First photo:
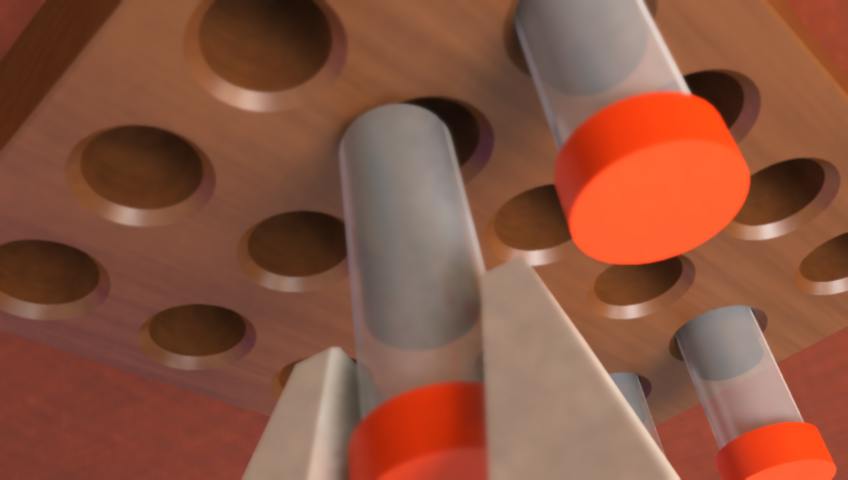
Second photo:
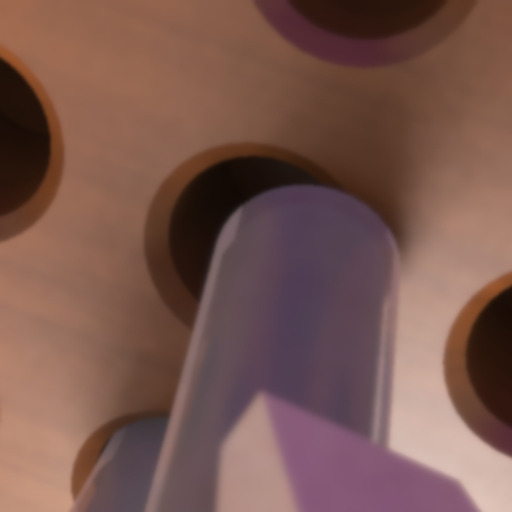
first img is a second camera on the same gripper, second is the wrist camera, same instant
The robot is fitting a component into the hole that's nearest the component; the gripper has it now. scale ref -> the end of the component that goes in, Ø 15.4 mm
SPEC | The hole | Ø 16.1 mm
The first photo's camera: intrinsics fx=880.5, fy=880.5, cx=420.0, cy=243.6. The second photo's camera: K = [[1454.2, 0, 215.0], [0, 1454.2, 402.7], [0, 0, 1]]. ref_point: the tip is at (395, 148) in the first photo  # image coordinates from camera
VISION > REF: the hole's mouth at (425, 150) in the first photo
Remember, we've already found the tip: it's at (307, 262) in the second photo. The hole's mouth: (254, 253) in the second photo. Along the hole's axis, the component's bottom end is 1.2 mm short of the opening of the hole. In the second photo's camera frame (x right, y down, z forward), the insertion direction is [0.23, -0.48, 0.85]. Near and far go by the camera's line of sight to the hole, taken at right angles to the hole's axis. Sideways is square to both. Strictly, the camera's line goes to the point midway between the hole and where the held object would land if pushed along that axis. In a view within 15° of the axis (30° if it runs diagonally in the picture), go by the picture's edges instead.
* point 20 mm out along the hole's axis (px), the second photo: (198, 361)

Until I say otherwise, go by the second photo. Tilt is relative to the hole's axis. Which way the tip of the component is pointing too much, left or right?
It points too much to the left.

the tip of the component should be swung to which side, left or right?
right
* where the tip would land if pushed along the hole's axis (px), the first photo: (394, 142)
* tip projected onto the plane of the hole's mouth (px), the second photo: (310, 256)
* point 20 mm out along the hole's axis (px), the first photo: (448, 261)

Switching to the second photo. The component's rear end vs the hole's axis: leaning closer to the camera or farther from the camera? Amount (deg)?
farther, 4.8°
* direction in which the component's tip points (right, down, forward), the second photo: [0.14, -0.60, 0.79]

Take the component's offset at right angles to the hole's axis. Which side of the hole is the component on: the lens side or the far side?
the lens side

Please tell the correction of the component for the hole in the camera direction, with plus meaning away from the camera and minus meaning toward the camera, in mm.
+2 mm
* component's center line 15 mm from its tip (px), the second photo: (290, 366)
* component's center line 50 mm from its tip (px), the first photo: (447, 453)
